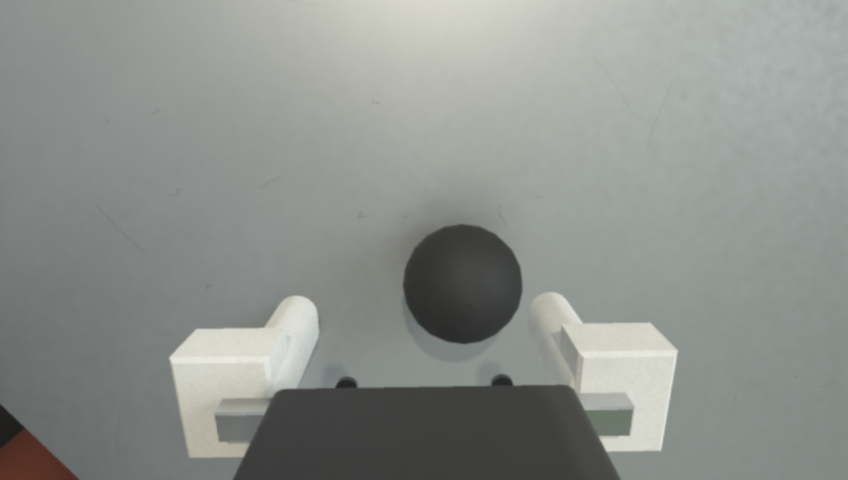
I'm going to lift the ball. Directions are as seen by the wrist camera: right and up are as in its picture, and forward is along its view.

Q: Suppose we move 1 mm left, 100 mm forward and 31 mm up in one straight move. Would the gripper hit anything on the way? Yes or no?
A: Yes
